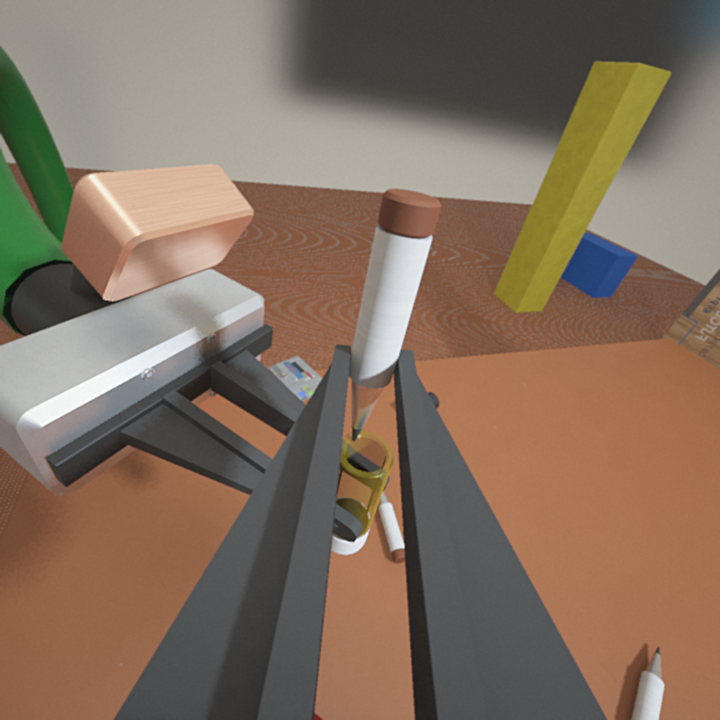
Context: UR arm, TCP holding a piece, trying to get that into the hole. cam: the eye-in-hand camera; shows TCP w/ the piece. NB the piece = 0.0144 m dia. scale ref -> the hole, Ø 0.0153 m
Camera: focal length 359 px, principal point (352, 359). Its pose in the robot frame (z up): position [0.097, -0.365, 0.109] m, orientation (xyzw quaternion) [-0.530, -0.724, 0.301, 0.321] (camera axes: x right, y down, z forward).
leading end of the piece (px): (353, 440)
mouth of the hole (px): (365, 452)
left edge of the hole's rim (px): (345, 446)
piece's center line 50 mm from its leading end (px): (382, 323)
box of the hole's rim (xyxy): [344, 435, 386, 470]
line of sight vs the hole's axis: 39°
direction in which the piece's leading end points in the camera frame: [-0.16, 0.81, 0.56]
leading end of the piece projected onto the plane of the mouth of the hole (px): (353, 440)
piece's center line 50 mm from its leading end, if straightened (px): (380, 327)

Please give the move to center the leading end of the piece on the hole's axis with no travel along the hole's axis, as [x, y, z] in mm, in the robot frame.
[3.9, 5.3, 0.0]

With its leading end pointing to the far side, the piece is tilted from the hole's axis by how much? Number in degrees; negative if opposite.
-3

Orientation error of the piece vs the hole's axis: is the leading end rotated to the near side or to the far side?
near side

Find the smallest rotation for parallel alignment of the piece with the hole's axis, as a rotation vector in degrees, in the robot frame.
[0, 3, 0]

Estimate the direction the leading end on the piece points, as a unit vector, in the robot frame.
[0.06, 0.00, -1.00]

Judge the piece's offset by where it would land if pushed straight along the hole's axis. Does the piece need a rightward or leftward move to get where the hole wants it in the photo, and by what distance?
Rightward, 5.3 mm

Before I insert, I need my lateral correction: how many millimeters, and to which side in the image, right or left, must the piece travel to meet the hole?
5.3 mm, right

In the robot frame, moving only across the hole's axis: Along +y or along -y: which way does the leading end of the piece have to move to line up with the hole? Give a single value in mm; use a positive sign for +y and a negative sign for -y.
5.3

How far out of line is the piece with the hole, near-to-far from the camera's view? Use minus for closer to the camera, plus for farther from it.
+4.0 mm

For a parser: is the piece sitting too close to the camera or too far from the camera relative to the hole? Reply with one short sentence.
It is too far from the camera.
